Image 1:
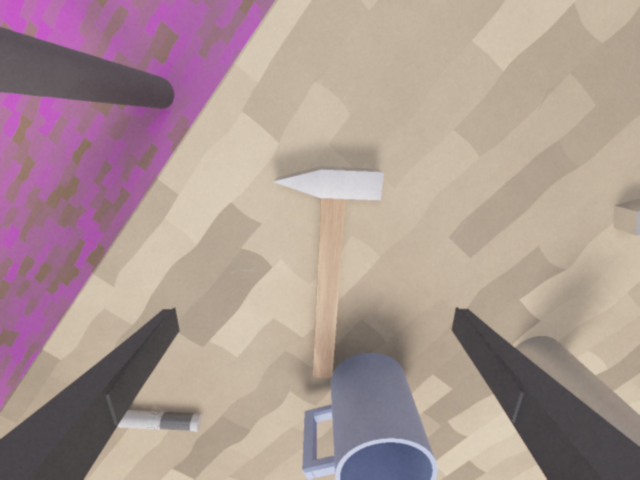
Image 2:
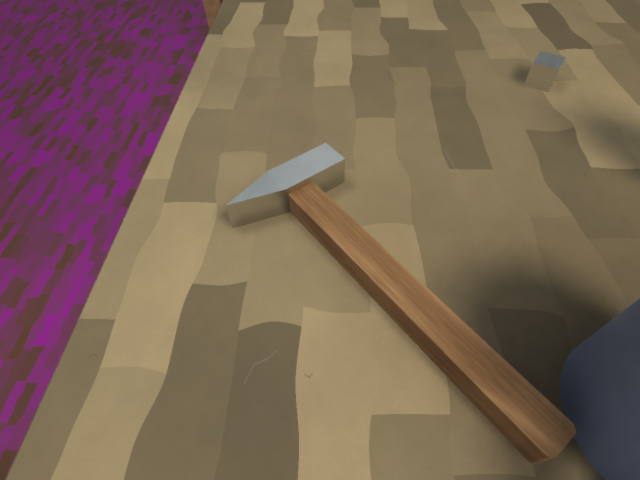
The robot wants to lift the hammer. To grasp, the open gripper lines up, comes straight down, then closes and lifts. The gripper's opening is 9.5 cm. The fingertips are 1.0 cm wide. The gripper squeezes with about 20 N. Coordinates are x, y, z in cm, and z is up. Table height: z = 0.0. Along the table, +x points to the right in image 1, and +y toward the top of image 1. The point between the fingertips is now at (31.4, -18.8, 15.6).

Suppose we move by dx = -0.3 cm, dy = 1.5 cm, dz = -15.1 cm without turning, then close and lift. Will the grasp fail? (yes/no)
yes

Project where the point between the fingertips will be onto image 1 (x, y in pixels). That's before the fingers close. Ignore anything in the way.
(312, 189)

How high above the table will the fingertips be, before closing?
0.5 cm
